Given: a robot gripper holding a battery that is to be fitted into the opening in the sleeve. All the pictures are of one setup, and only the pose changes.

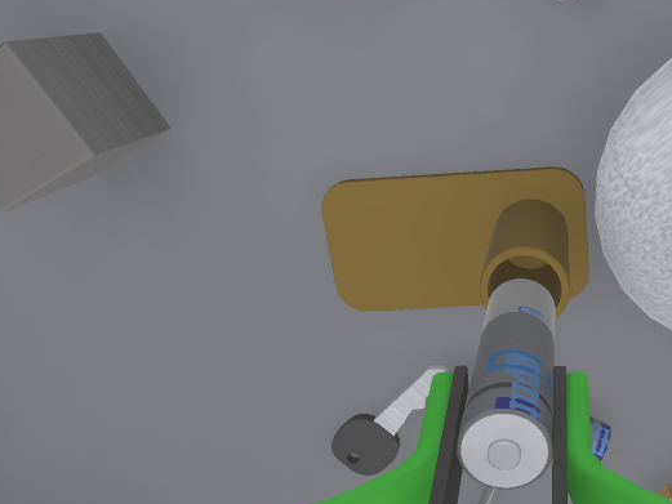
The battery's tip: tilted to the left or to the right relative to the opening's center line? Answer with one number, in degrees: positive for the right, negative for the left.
-0.1
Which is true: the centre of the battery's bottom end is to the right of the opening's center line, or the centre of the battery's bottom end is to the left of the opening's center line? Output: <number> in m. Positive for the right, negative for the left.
-0.0001
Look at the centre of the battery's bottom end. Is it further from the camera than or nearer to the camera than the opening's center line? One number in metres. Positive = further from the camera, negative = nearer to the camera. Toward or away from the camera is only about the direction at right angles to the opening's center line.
-0.0004
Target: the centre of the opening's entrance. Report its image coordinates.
(524, 290)
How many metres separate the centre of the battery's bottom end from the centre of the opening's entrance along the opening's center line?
0.0110 m

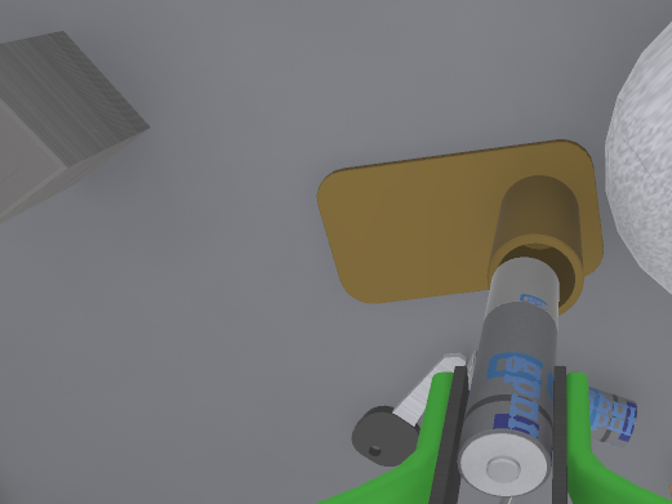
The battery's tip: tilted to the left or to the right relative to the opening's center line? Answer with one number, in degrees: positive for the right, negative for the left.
1.0
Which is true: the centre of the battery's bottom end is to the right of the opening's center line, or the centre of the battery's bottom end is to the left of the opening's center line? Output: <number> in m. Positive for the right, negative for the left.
-0.0020
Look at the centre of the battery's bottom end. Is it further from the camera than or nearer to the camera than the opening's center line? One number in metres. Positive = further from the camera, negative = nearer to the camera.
0.0003
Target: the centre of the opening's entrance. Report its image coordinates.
(535, 279)
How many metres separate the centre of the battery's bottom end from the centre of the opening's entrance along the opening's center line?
0.0025 m

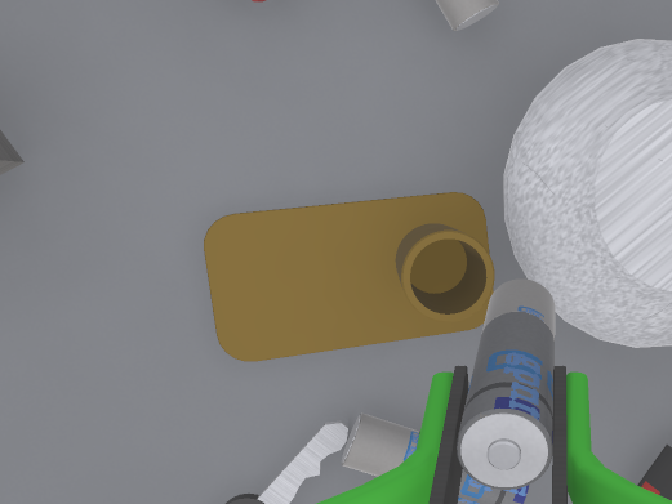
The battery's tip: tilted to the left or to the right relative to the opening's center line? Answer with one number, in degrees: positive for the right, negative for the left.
14.2
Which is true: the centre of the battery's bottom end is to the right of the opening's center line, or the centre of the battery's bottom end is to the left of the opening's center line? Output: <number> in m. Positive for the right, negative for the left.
0.0142
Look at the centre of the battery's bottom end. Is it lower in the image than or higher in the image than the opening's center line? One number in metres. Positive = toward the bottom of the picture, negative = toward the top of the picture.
0.0061
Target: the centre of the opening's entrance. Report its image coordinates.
(448, 276)
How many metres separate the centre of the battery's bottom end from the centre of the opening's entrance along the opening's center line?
Can't tell exactly when looking along the axis: about 0.0000 to 0.0150 m. A side view would settle it.

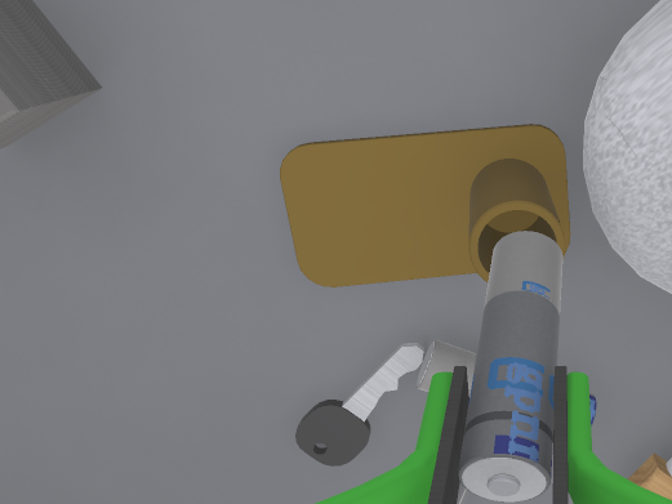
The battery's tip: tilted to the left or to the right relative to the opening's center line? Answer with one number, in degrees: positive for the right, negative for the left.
11.2
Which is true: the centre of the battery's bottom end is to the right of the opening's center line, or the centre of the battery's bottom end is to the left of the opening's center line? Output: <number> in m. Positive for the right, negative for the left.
0.0018
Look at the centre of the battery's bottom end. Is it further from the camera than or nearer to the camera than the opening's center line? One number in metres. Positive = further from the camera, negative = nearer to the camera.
-0.0004
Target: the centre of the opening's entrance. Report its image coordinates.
(517, 247)
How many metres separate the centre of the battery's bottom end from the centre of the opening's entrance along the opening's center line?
0.0069 m

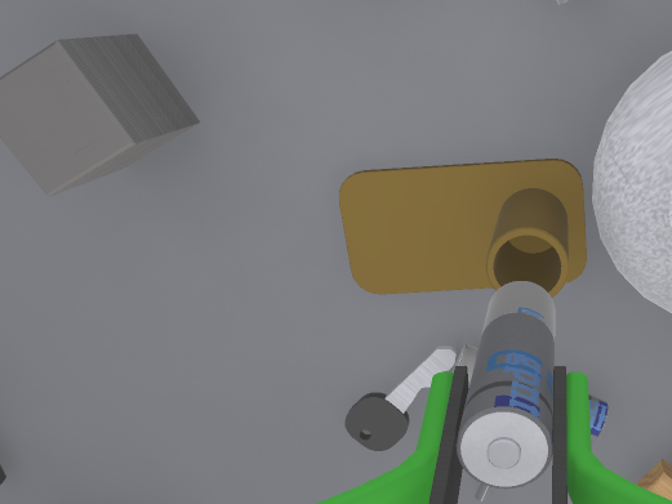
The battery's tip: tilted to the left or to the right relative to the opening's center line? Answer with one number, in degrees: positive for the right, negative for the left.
0.0
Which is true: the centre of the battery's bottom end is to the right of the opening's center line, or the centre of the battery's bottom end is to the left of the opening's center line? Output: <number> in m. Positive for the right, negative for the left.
0.0000
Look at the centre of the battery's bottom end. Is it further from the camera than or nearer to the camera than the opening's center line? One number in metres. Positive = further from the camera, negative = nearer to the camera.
0.0000
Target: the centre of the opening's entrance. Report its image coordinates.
(527, 267)
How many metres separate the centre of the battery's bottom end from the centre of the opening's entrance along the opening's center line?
0.0265 m

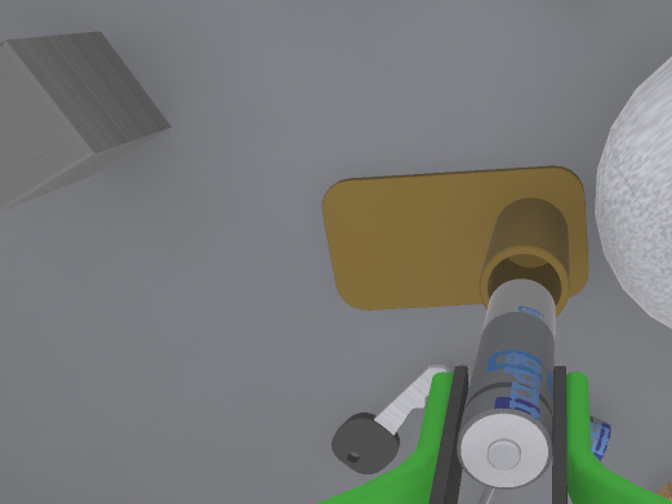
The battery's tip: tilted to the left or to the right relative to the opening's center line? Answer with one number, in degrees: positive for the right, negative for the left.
0.0
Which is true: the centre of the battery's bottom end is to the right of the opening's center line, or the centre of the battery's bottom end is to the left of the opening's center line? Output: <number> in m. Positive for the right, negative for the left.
0.0000
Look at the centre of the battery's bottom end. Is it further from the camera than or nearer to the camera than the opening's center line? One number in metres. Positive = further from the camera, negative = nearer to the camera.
0.0000
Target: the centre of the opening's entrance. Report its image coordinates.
(524, 288)
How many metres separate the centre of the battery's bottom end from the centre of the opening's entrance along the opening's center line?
0.0111 m

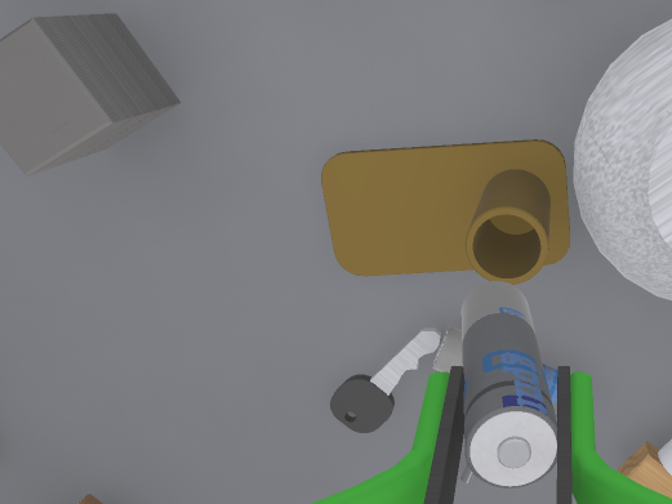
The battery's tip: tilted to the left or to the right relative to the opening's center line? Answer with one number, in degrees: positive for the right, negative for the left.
-7.8
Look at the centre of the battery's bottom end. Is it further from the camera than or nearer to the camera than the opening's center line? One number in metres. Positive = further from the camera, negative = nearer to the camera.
0.0044
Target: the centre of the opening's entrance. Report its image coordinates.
(506, 247)
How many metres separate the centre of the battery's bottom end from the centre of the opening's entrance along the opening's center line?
0.0283 m

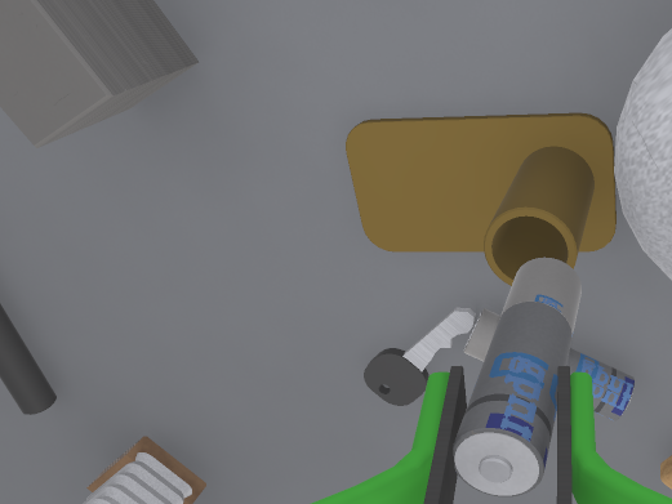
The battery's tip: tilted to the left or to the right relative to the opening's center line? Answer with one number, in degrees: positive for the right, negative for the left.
-0.7
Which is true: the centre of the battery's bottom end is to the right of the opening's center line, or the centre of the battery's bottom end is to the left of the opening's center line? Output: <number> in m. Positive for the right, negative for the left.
0.0061
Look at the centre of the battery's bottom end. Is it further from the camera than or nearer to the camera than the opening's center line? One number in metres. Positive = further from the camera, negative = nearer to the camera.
0.0018
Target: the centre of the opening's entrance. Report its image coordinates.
(529, 251)
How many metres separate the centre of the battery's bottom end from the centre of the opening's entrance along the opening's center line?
0.0081 m
